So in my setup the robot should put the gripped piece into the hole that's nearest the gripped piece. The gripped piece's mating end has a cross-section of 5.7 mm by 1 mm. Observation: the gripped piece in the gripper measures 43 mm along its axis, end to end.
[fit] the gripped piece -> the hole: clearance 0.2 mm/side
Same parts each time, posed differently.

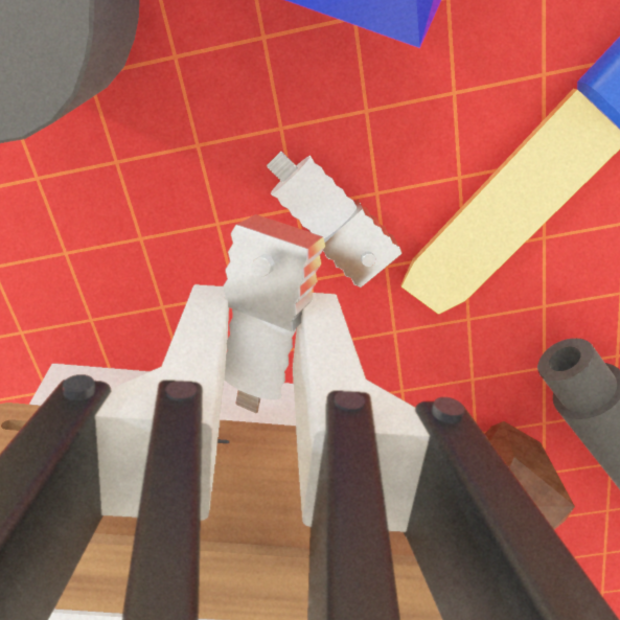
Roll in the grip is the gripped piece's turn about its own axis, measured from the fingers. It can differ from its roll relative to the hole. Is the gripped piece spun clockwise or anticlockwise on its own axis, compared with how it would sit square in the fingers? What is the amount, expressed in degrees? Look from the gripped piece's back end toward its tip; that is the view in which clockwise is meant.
26° clockwise
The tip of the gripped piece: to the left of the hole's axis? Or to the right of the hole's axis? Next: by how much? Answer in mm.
6 mm right
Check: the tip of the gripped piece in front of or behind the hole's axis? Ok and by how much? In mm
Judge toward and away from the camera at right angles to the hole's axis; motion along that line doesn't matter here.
1 mm behind
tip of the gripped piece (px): [246, 408]
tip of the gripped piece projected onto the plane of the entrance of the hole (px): [243, 441]

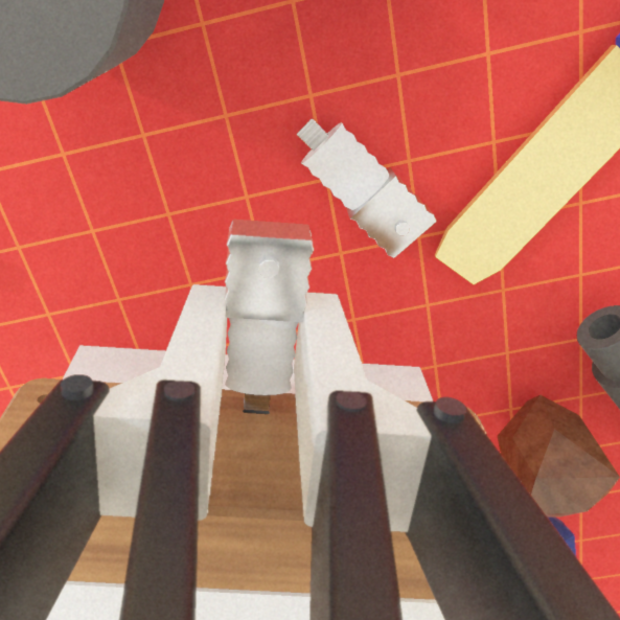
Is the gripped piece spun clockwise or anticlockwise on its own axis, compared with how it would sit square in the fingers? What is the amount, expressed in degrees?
0°
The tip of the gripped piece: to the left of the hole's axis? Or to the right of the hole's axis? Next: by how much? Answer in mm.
0 mm
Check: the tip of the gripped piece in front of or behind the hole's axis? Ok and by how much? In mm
0 mm
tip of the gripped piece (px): [256, 409]
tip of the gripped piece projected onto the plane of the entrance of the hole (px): [256, 411]

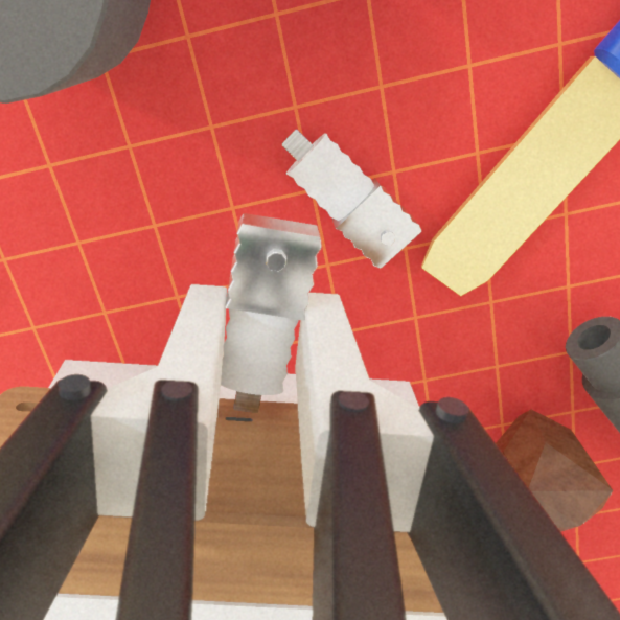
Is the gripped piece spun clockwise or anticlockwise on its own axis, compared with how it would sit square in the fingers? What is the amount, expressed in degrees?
0°
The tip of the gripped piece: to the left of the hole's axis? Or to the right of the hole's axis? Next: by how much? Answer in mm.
1 mm right
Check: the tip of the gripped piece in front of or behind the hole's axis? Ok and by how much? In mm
1 mm behind
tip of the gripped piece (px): [245, 410]
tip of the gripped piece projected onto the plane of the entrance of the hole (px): [245, 417]
